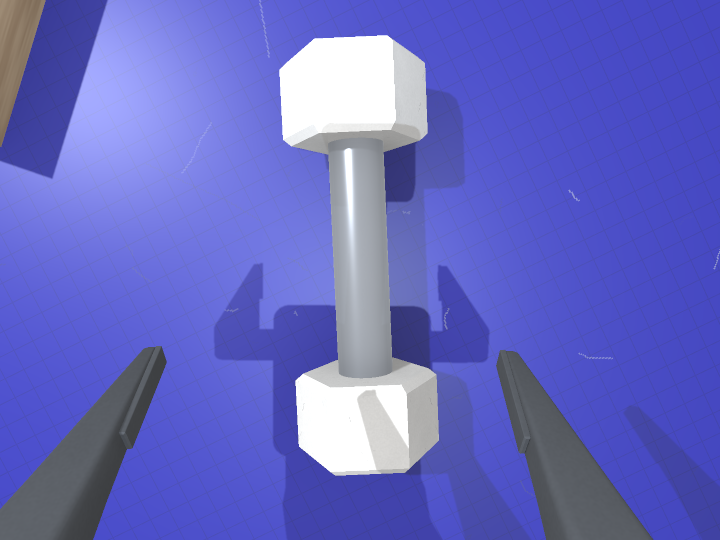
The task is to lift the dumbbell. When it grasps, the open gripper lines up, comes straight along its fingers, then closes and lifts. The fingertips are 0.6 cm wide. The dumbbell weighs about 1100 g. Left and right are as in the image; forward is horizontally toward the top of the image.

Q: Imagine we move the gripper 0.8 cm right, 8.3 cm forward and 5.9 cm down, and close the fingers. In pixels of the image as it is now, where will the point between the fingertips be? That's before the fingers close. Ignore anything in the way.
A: [362, 84]

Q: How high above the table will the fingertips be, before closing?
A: 7.0 cm

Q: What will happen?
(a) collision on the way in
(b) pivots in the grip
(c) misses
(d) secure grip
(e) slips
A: c
